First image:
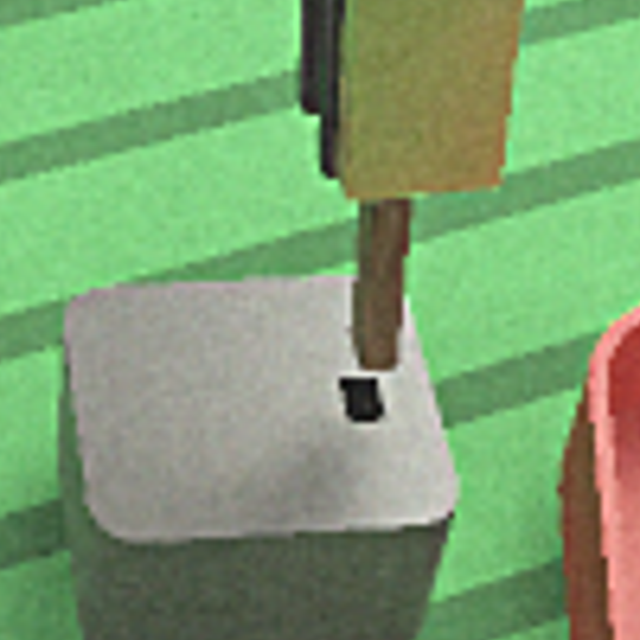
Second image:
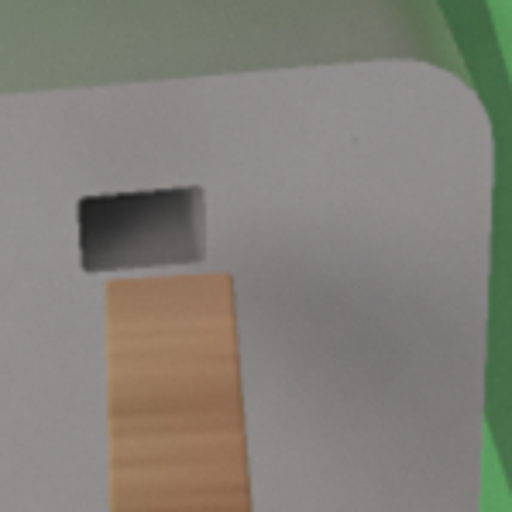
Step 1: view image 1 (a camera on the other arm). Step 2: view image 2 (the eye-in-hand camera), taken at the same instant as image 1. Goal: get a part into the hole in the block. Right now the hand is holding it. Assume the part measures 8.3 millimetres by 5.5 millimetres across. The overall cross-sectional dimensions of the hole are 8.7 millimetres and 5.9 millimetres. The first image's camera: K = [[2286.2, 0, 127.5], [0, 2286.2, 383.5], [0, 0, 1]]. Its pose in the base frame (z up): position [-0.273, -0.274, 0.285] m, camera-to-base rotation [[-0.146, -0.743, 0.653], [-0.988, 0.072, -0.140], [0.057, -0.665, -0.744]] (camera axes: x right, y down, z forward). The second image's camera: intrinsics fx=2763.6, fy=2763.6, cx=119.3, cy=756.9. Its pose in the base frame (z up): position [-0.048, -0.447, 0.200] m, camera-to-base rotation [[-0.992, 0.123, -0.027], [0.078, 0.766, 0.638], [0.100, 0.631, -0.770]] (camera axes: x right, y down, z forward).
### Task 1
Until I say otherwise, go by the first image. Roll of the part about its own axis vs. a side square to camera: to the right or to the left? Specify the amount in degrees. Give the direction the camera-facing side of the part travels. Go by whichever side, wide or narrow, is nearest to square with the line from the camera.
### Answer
Unclear from this view: somewhere between 11° left and 25° right. A closer look or another angle would help.
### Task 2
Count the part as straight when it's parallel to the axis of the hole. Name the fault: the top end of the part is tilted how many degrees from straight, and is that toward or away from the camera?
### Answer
3 degrees away from the camera
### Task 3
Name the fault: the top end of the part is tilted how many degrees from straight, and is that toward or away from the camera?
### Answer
3 degrees away from the camera
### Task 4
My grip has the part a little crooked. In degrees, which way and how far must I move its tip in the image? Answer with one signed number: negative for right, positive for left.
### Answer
5°
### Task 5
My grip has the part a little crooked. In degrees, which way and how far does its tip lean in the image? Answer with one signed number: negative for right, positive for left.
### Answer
-5°
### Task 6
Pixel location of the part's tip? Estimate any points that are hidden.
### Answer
(373, 351)
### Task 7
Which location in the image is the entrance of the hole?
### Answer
(362, 399)
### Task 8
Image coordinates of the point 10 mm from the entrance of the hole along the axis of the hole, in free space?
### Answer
(371, 353)
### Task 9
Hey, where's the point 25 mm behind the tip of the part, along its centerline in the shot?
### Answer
(384, 217)
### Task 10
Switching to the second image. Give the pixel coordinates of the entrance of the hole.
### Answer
(142, 229)
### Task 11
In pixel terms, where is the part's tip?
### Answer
(170, 311)
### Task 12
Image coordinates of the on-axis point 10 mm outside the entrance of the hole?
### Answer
(158, 304)
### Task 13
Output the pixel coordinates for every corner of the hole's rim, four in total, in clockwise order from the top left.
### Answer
(76, 197), (204, 185), (207, 261), (81, 273)
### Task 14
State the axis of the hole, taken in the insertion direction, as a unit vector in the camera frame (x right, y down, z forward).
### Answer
[-0.10, -0.63, 0.77]
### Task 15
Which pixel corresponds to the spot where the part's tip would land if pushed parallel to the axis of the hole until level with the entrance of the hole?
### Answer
(151, 228)
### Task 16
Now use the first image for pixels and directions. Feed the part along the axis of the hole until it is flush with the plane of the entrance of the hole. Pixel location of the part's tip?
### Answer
(363, 402)
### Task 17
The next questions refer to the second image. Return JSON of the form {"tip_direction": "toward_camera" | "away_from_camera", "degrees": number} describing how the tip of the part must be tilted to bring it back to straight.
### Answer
{"tip_direction": "away_from_camera", "degrees": 3}
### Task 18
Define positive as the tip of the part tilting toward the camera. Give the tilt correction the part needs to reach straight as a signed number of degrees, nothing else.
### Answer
-3
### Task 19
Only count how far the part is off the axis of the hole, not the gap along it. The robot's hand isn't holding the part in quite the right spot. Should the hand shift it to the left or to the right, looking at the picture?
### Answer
It should shift it to the left.
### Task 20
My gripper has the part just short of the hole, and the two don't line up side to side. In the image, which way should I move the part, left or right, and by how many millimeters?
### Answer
Left, 0.6 mm
